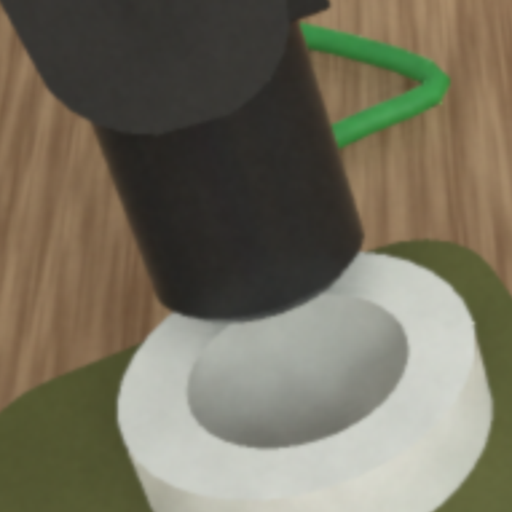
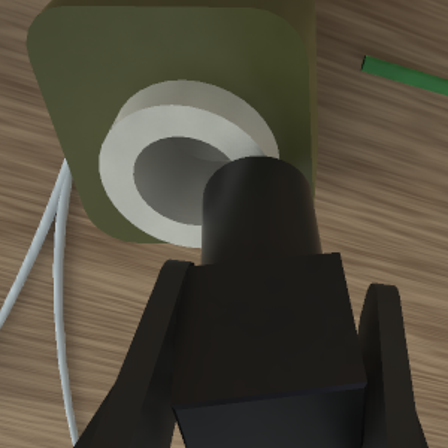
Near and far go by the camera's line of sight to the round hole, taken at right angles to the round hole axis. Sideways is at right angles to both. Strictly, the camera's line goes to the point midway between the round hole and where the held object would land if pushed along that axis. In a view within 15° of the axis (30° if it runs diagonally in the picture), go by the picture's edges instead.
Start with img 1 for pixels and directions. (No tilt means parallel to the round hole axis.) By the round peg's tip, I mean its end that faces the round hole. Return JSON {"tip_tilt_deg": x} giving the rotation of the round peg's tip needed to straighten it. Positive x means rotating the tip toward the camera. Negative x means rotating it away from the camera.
{"tip_tilt_deg": -9}
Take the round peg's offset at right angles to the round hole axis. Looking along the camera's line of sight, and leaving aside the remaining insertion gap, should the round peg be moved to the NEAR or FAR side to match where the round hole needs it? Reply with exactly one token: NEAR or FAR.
NEAR
